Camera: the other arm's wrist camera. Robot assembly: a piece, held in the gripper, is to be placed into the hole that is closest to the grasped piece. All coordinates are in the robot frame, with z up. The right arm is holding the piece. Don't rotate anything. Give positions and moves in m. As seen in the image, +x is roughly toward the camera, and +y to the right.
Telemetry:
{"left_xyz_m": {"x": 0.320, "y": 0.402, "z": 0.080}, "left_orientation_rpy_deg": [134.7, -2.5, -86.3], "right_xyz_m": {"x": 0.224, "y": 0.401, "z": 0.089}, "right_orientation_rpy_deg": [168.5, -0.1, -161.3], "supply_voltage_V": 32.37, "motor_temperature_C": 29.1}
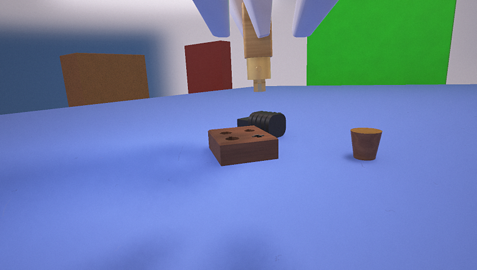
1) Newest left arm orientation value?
[134.7, -2.5, -86.3]
